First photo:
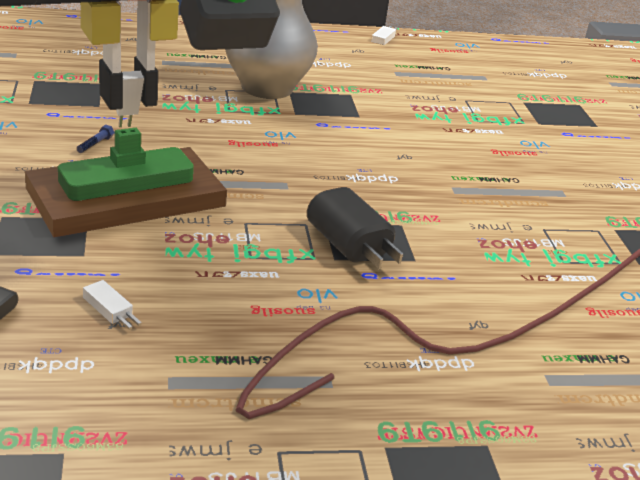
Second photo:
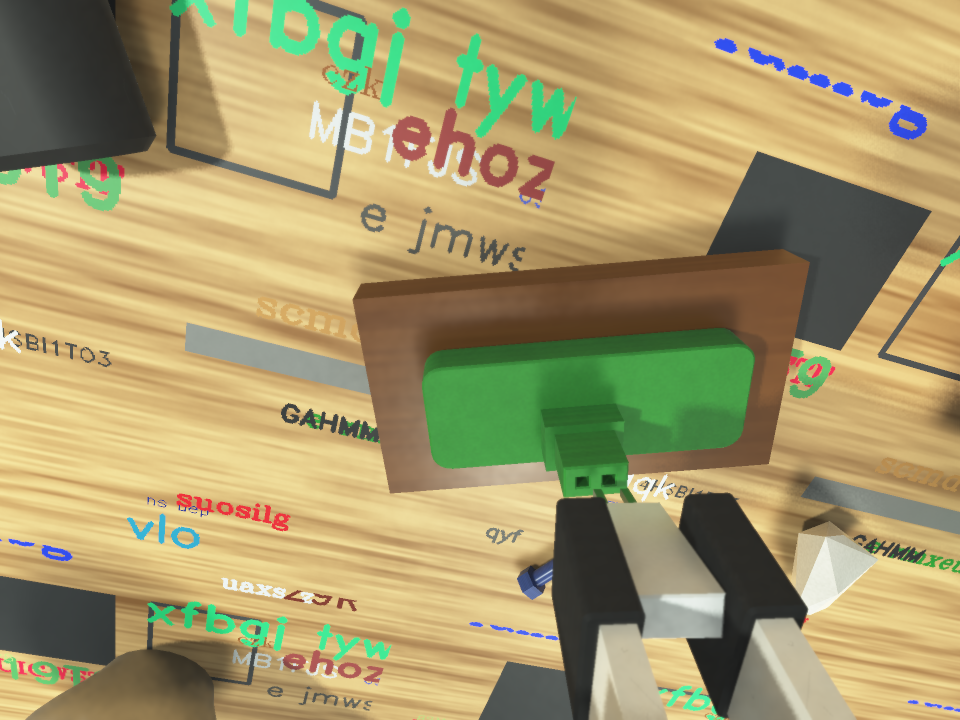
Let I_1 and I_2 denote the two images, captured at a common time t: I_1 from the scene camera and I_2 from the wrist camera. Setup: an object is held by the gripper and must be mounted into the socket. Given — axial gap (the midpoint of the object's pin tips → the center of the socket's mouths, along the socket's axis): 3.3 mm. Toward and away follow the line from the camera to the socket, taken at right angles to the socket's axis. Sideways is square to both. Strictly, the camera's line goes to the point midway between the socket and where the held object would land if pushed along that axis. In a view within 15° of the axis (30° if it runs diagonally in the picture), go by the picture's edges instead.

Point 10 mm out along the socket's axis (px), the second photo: [608, 518]
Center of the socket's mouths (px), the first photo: [128, 131]

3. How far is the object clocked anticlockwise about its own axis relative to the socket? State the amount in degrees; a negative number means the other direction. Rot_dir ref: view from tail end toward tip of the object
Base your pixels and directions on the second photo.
-3.2

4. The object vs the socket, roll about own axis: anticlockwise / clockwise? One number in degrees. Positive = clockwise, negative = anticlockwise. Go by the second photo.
+3.2
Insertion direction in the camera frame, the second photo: [-0.03, -0.44, 0.90]
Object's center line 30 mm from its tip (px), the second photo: [663, 589]
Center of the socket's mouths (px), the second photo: [596, 481]
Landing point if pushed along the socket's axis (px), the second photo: [606, 481]
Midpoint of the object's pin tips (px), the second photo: [610, 492]
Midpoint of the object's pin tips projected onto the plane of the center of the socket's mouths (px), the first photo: [124, 131]

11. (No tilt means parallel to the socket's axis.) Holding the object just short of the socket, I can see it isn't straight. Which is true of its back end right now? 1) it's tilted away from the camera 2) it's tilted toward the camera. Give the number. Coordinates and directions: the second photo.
2

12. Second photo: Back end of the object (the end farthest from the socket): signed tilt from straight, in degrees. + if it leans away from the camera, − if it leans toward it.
-15.1°
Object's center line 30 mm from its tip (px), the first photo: [130, 83]
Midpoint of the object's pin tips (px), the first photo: [124, 126]

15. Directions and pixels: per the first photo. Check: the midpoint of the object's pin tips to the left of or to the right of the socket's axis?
Left
